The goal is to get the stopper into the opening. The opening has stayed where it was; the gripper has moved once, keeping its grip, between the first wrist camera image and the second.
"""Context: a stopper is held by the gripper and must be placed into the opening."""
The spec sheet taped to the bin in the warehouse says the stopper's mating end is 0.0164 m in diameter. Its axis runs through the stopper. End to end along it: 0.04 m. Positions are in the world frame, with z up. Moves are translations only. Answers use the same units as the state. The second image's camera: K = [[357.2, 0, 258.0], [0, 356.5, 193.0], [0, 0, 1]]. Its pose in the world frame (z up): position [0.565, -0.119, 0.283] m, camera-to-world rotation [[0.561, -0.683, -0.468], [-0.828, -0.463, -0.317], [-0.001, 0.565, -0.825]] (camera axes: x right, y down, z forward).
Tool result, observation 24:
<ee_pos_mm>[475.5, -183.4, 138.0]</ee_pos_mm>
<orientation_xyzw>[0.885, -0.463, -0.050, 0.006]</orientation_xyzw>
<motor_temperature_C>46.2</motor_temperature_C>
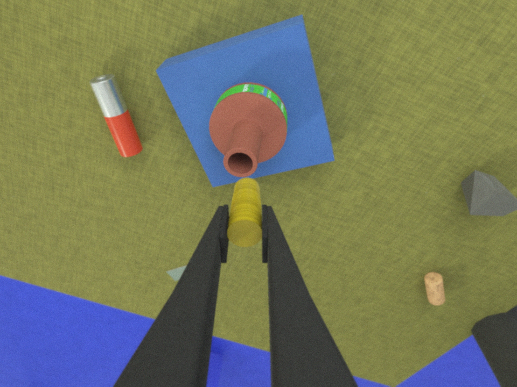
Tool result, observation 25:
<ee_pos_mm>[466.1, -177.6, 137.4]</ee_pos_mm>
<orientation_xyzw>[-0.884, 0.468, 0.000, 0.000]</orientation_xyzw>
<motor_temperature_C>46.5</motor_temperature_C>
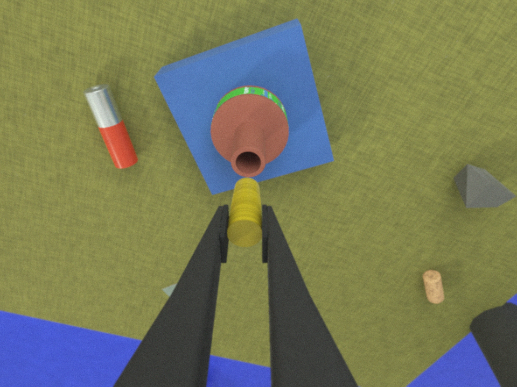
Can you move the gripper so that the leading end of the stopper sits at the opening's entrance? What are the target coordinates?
[466.1, -177.6, 107.6]
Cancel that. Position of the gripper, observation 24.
[475.5, -183.4, 138.0]
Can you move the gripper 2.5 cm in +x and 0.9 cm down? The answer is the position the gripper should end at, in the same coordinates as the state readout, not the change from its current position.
[491.1, -177.6, 128.4]
